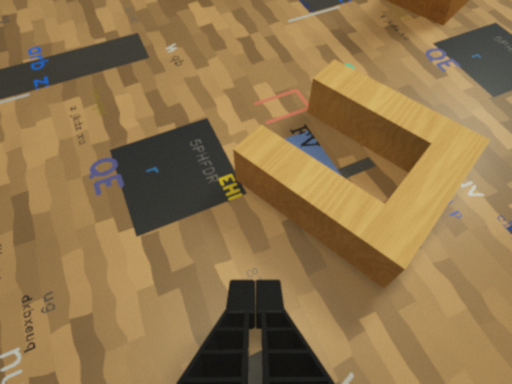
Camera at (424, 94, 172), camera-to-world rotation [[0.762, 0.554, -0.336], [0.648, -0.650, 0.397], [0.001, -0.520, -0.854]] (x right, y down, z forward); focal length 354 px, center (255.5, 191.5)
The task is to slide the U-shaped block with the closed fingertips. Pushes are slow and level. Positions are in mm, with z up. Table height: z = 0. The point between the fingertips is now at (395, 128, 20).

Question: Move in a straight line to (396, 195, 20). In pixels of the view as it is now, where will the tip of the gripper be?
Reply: (343, 187)

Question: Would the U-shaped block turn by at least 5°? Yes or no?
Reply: No

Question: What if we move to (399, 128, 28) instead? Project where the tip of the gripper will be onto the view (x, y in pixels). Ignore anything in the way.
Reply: (263, 288)
